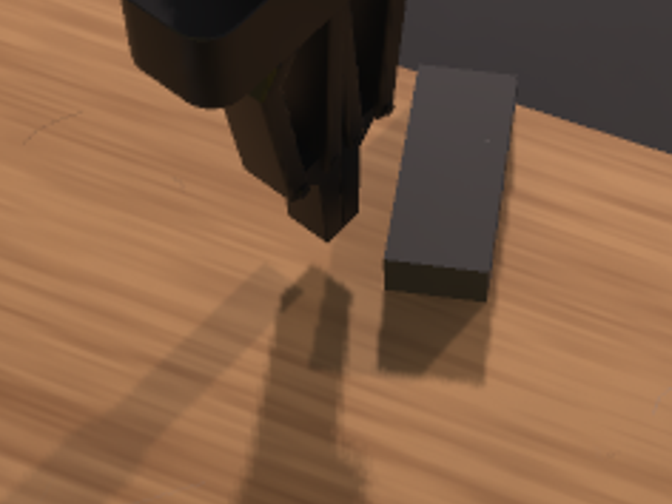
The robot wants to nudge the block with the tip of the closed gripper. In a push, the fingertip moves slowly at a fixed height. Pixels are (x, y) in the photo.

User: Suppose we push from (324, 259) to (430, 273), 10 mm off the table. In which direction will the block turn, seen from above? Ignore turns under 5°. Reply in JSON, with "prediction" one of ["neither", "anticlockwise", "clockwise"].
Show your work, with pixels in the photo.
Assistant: In the photo, it goes mostly right.
The center of mass is at (452, 180).
The push's line passes below the center of mass.
Pushing right, below the center of mass, turns it counterclockwise.
Answer: {"prediction": "anticlockwise"}
